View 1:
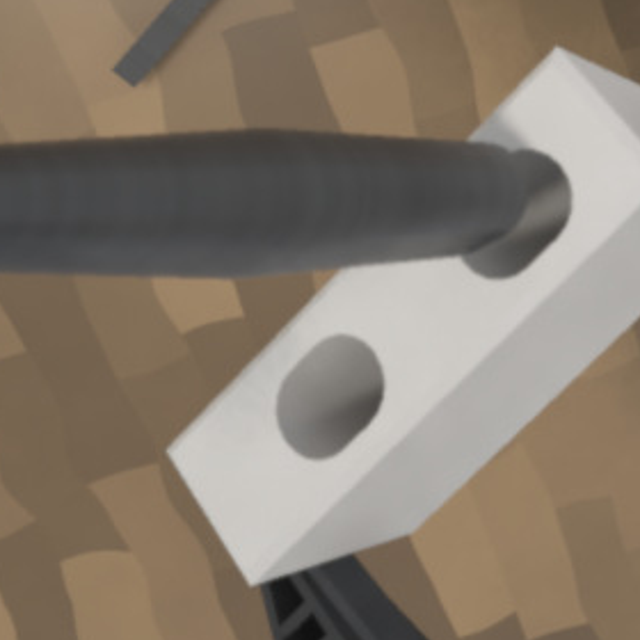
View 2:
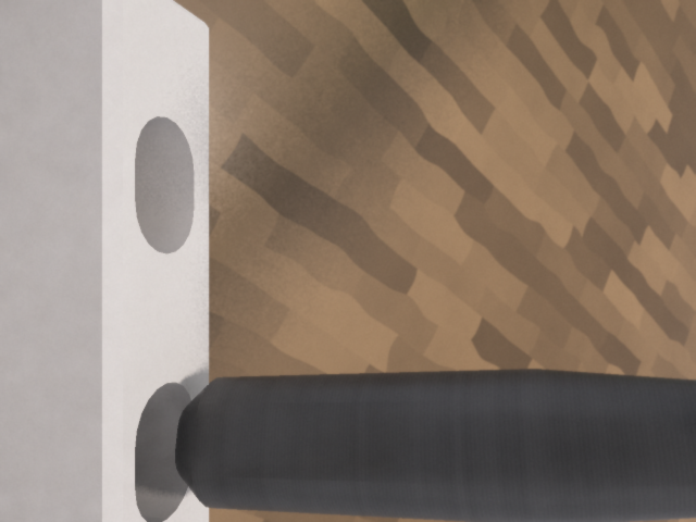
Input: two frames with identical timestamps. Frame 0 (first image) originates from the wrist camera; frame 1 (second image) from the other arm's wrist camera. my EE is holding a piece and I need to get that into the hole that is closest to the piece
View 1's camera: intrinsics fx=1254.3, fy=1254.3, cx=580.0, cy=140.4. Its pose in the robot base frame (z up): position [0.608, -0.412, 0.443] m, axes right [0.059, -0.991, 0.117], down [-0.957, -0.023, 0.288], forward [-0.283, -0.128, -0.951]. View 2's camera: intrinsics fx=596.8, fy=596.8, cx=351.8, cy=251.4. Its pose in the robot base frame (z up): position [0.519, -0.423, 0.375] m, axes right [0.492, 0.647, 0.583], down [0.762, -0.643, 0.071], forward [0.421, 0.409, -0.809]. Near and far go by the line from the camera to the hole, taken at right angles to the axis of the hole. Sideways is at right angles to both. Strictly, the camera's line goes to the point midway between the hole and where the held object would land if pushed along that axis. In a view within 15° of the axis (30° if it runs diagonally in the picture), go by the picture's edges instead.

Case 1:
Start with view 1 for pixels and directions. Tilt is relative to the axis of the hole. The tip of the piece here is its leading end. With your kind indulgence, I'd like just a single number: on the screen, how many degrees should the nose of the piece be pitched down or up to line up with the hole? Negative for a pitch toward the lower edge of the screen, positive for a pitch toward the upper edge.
-5.2°
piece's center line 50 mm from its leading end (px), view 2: [615, 444]
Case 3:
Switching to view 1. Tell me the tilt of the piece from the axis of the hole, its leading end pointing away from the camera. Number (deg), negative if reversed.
-1.8
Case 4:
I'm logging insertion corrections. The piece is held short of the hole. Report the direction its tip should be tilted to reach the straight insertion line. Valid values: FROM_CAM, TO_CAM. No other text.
FROM_CAM
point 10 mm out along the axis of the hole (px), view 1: [471, 208]
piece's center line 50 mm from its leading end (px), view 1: [183, 205]
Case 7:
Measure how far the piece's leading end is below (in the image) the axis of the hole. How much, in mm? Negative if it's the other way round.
-1.2
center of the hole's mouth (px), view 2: [166, 451]
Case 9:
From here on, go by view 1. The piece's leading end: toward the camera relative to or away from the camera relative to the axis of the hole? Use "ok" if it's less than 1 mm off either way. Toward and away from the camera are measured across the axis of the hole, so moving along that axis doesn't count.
away
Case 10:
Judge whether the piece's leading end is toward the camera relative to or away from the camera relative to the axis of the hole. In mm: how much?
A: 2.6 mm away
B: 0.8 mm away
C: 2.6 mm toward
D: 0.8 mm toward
A
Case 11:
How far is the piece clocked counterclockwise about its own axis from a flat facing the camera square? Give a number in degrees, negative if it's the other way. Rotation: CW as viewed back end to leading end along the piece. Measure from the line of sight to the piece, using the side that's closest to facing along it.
24.4
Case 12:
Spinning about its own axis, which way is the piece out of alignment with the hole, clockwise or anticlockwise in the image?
It's out clockwise.
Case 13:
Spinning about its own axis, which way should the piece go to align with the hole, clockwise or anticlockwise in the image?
It should go anticlockwise.
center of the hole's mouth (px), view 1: [511, 214]
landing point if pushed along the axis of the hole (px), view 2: [179, 438]
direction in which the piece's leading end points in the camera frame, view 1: [0.43, 0.03, 0.90]
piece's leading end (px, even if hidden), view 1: [486, 199]
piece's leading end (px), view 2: [191, 440]
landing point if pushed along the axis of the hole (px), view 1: [493, 200]
